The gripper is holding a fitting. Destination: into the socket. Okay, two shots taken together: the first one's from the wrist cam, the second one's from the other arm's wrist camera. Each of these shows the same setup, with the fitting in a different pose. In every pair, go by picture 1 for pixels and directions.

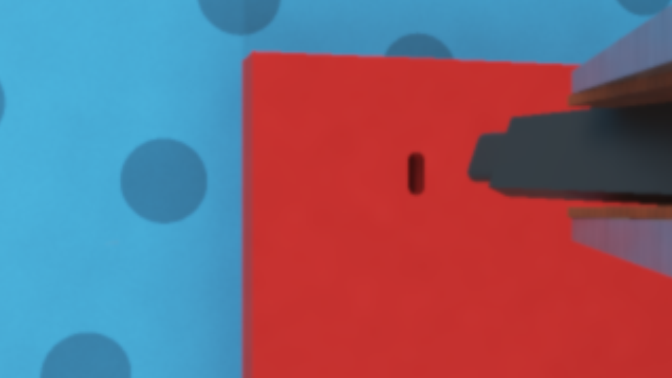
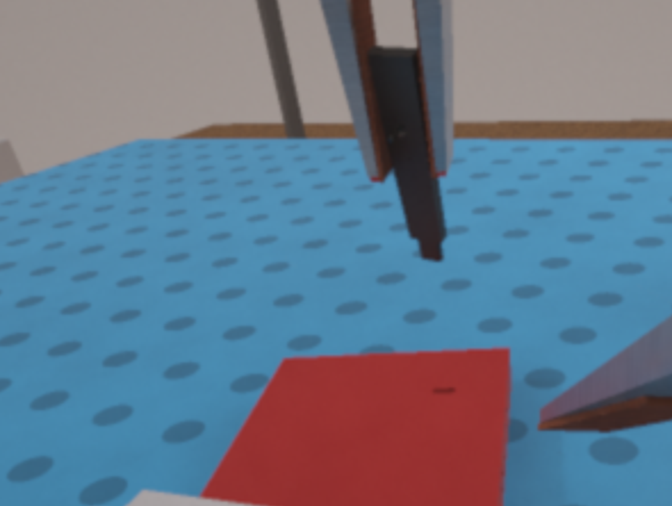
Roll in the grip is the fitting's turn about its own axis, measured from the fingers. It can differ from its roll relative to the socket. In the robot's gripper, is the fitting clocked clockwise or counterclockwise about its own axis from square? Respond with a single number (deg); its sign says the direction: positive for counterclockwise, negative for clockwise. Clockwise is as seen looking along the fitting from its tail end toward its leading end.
-21

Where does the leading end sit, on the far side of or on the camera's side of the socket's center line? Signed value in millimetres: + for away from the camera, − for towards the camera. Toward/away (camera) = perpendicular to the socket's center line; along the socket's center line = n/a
-3

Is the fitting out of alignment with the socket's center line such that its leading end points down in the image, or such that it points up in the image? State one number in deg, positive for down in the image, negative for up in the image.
-3

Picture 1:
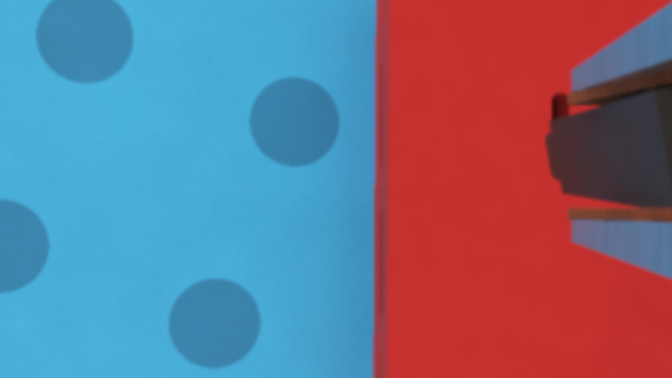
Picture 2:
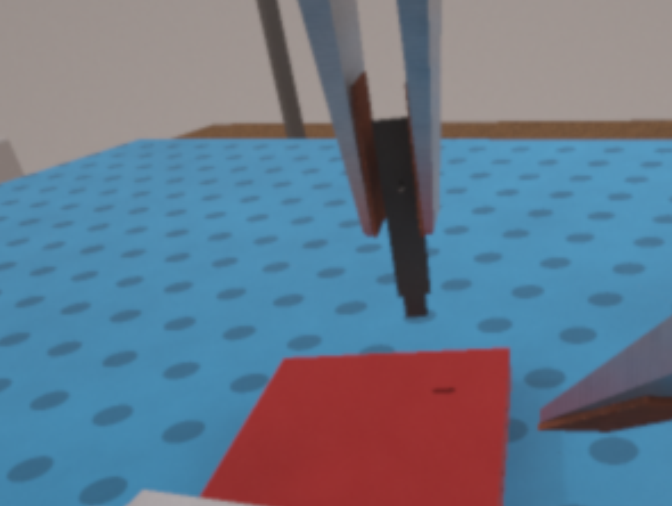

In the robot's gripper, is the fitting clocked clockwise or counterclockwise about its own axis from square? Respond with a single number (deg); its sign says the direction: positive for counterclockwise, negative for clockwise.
11

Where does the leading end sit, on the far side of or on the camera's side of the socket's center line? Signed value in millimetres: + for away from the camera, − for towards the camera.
-9

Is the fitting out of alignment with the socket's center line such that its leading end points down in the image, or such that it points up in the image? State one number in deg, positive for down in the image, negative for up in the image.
1

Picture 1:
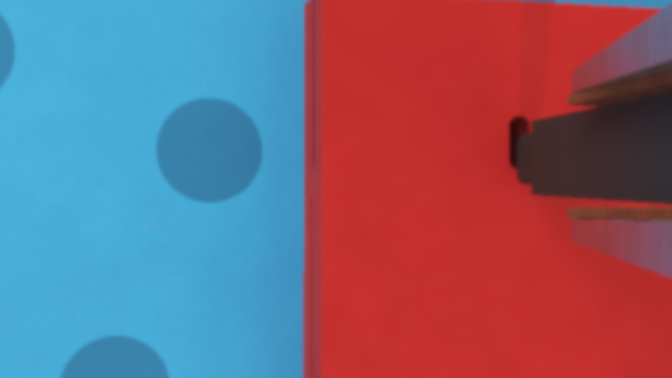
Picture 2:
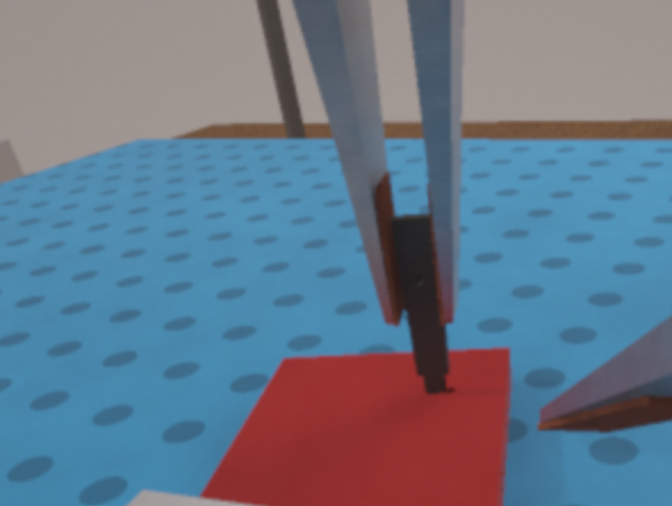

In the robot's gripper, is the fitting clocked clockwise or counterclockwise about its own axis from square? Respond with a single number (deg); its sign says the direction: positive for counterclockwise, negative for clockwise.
0

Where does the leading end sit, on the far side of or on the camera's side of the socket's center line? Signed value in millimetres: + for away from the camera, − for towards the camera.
1

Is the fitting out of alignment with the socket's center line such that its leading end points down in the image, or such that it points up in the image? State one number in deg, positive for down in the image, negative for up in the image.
0

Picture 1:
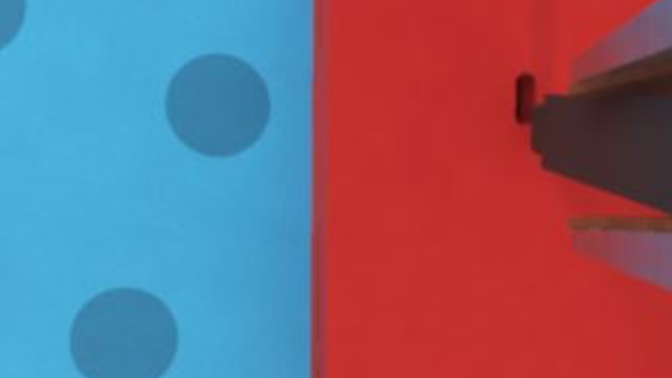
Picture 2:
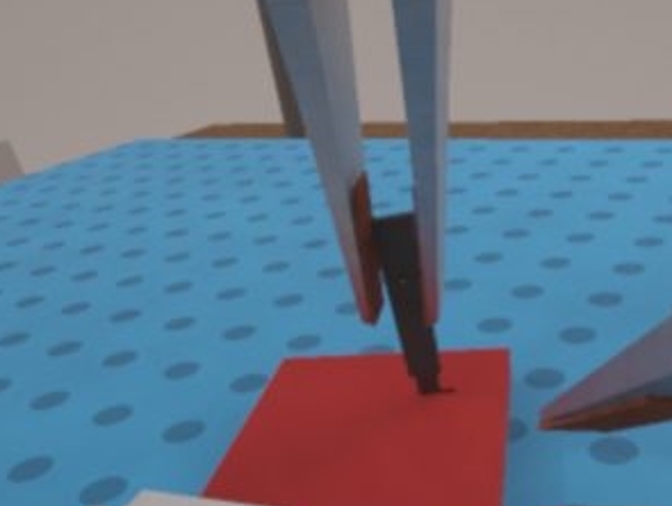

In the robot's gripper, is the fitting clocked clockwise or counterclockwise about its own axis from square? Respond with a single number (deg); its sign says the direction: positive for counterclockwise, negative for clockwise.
0

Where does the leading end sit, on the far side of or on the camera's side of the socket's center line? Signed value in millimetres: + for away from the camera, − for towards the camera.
1

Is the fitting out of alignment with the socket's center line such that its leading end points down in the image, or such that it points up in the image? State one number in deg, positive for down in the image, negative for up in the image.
-4

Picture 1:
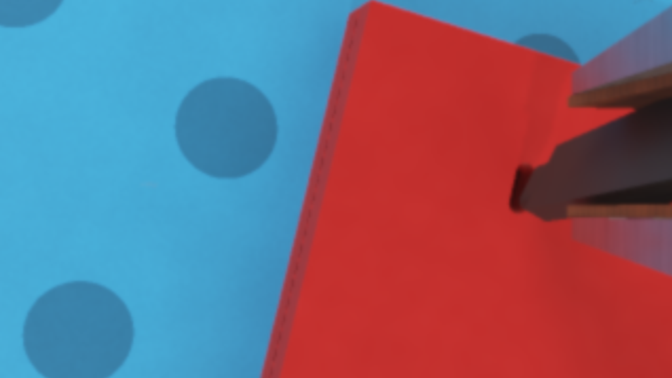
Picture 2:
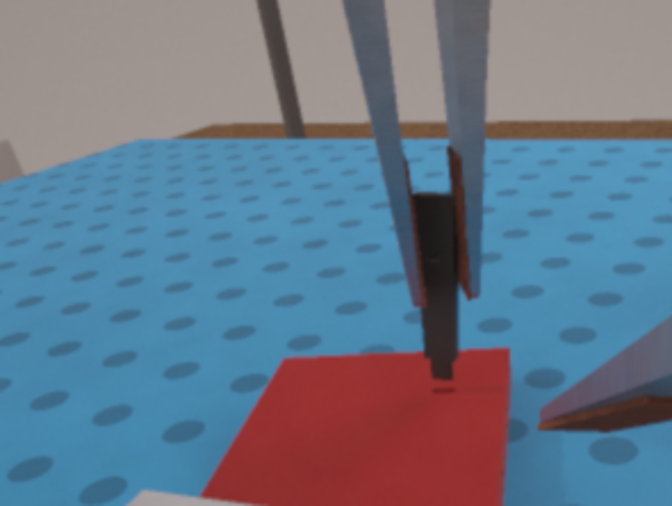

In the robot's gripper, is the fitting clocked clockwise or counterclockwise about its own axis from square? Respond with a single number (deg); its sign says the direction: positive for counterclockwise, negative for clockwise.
-29

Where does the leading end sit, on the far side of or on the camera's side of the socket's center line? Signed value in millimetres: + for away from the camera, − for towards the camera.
0

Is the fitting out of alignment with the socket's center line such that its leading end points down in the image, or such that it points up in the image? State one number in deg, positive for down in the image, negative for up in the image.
5
